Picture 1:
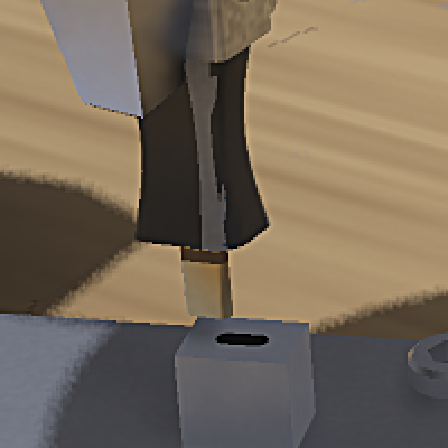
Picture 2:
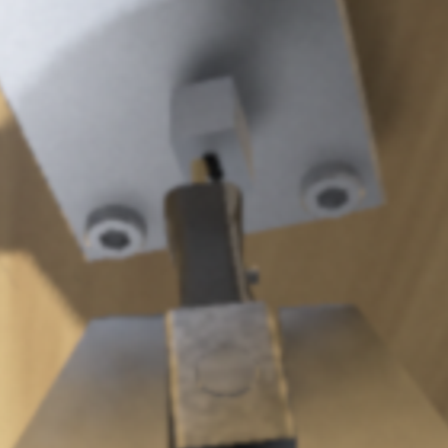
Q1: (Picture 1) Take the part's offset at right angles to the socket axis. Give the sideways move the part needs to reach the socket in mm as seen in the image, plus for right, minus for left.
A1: +2.1 mm
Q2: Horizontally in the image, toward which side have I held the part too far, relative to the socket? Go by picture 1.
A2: The left.
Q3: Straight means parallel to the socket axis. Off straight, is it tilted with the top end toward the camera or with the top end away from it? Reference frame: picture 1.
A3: Top away
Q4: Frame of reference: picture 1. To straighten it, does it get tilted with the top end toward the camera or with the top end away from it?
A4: Top toward
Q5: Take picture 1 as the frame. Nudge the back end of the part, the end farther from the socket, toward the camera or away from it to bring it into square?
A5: Toward the camera
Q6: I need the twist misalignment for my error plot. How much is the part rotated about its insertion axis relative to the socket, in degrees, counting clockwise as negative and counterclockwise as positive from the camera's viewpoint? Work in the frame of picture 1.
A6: -12°
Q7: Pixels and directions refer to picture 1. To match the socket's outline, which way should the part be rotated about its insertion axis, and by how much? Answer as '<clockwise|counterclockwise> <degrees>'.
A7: counterclockwise 12
